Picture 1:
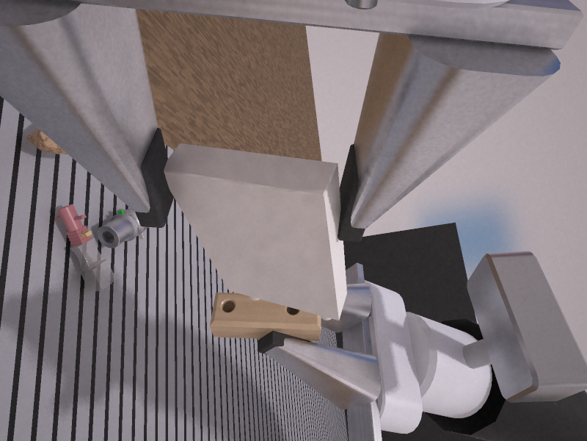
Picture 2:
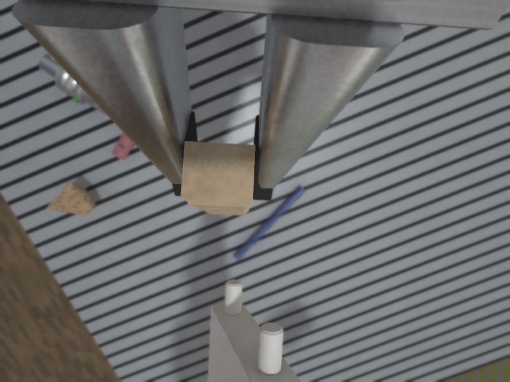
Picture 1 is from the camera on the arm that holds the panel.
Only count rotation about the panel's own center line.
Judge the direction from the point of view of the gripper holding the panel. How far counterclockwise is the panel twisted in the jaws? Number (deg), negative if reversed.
-18
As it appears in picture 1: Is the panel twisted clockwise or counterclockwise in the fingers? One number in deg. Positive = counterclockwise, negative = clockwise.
-18
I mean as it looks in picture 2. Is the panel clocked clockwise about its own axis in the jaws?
No
